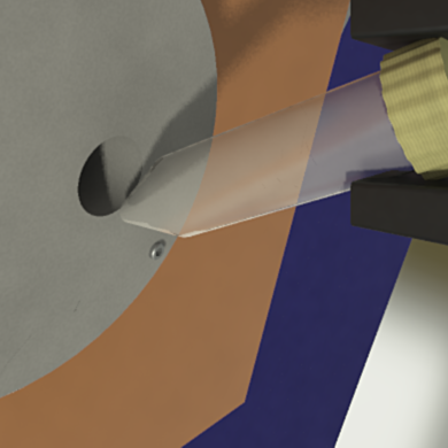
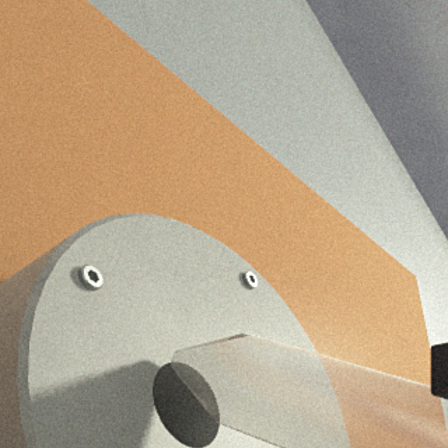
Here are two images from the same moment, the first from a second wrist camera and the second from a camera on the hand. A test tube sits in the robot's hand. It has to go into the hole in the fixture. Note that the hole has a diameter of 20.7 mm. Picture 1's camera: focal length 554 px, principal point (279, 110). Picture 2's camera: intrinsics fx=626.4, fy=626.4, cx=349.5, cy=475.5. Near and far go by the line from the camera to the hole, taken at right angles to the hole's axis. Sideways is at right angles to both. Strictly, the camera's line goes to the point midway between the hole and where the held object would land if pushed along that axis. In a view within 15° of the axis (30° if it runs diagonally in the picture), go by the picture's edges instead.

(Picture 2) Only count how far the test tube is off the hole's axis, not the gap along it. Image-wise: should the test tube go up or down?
Down

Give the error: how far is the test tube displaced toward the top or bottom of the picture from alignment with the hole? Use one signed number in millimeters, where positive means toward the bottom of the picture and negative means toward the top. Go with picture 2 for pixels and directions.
-9.7 mm

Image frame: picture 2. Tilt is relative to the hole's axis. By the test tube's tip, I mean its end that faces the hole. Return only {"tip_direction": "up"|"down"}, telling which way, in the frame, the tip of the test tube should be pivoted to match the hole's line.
{"tip_direction": "down"}

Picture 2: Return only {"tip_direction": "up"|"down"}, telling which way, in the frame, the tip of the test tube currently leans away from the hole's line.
{"tip_direction": "up"}
